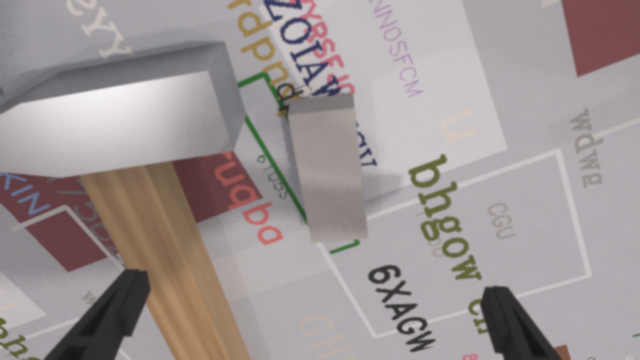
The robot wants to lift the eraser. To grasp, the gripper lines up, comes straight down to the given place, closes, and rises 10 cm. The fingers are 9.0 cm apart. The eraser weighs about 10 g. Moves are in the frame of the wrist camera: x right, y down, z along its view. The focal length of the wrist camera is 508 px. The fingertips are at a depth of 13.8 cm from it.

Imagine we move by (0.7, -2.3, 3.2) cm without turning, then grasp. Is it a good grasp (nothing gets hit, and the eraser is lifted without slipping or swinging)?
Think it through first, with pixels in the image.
Open fingertips: (202, 192) and (471, 204)
Their height above the table: 1.9 cm
Way in: clear.
Between the pads: nothing. They close 0.7 cm short of it.
Answer: No.

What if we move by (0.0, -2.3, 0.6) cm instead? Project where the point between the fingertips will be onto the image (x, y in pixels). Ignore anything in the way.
(316, 201)

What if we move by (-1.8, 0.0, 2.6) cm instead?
(261, 270)

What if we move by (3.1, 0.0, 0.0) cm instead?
(429, 287)

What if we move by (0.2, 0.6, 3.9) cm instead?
(323, 281)

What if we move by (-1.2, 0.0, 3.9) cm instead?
(281, 263)

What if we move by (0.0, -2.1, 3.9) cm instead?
(316, 203)

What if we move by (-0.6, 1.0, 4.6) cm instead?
(299, 287)

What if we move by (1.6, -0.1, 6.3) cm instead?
(356, 250)
